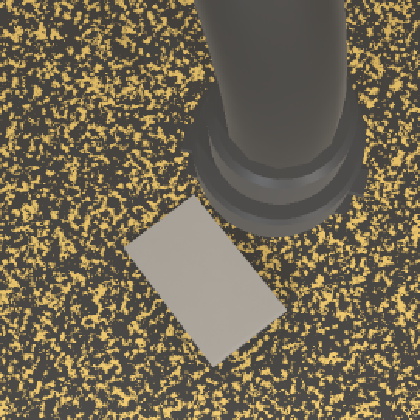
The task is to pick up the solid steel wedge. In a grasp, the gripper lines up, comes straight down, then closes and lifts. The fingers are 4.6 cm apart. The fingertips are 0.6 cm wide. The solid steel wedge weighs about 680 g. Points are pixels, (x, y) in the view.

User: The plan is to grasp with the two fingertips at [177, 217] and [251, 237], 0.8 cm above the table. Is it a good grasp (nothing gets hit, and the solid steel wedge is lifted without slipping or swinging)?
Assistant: No
